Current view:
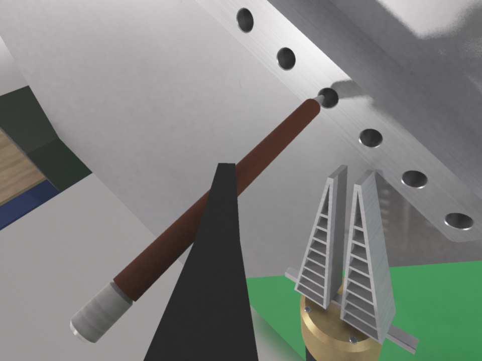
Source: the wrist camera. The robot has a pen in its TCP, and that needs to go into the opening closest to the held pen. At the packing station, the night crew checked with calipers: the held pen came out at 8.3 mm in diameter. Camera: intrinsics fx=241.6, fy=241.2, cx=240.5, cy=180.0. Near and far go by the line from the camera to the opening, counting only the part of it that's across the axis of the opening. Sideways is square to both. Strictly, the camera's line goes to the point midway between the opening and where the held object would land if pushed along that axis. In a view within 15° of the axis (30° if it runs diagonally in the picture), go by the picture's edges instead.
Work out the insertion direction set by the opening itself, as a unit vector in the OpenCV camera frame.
[0.62, -0.60, 0.51]

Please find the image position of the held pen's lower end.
(325, 94)

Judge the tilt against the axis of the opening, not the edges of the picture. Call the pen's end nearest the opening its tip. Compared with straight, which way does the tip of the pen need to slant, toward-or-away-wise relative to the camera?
Away from the camera

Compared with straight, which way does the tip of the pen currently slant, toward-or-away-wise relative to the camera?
Toward the camera

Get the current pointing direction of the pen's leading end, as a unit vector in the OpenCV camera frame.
[0.63, -0.63, 0.46]

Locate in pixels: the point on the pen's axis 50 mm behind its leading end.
(261, 156)

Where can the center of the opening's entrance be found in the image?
(327, 98)

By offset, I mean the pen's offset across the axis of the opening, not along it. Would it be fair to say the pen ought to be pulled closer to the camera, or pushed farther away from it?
pushed

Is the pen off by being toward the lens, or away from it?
Toward the lens, 2.4 mm.

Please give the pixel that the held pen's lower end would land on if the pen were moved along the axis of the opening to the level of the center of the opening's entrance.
(327, 91)
